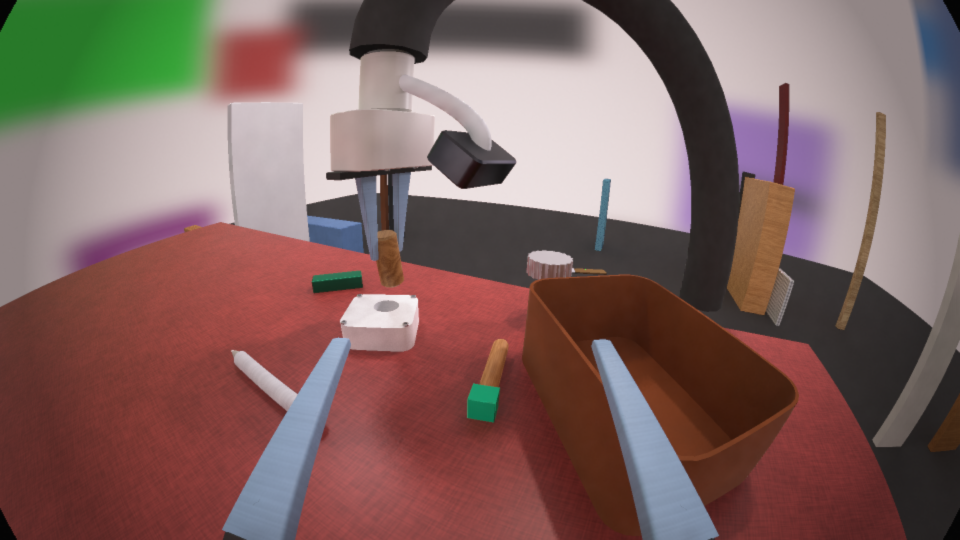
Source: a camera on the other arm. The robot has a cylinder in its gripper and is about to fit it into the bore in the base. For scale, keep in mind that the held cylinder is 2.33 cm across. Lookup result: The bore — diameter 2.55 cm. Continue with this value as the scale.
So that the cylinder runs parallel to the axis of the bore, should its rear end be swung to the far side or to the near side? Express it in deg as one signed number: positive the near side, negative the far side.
-6

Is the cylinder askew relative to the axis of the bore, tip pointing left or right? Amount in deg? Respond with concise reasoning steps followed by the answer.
Tip at (392, 282)
50 mm back along its center line: (383, 234)
If it were straight, that would be at (389, 232)
The difference has a component of 6.2 px left
At about 1.08 px/mm, that's 6.2 / 1.08 = 5.7 mm
Its rear end leans asin(5.7 / 50) = 7° that way, so its tip points right
Answer: Right, 7°

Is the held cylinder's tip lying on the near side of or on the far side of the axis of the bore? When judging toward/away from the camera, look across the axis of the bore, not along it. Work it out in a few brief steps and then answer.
Tip at (392, 282), bore at (386, 305)
Gap along the axis ≈ 20.8 mm
Pushed straight in, it lands at (394, 301)
Its miss has a component of 3.6 px to the far side
Scale that way ≈ 0.45 px/mm
Offset = 3.6 / 0.45 = 8.0 mm
Answer: Far side

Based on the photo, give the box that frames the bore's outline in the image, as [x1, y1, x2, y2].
[373, 300, 399, 311]

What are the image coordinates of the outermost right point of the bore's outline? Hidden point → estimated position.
(399, 304)

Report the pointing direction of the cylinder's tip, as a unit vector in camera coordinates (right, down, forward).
[0.05, 0.88, 0.48]

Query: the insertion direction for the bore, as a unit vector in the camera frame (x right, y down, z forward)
[-0.03, 0.94, 0.35]
